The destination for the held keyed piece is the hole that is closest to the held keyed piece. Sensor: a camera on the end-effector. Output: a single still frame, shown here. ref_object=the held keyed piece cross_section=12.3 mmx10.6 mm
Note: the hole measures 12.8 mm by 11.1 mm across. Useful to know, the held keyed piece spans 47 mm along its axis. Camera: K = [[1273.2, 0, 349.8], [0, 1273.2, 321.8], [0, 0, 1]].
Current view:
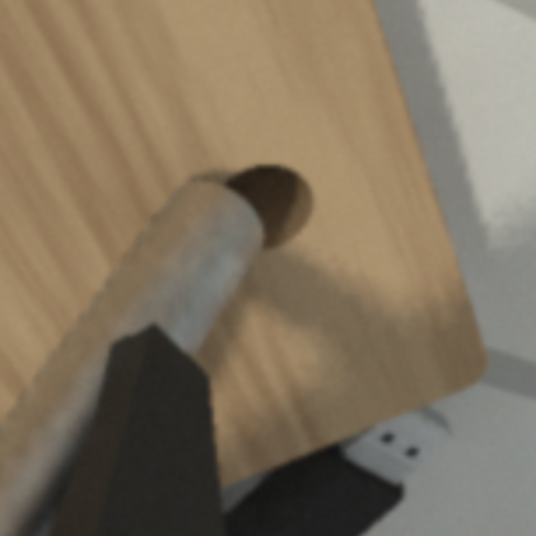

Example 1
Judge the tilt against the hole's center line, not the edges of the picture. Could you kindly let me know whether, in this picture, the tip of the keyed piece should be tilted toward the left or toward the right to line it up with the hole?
The tip should be tilted toward the left.
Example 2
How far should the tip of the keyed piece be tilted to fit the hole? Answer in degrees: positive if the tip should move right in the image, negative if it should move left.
-34.7°
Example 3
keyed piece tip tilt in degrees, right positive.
34.7
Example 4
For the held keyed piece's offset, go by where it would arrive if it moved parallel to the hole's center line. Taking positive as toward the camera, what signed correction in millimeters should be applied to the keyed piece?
-3.1 mm
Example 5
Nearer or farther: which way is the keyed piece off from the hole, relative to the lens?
Nearer
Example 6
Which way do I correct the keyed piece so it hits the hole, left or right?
right
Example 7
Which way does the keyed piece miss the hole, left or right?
left
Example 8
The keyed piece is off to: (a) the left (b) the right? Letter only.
a
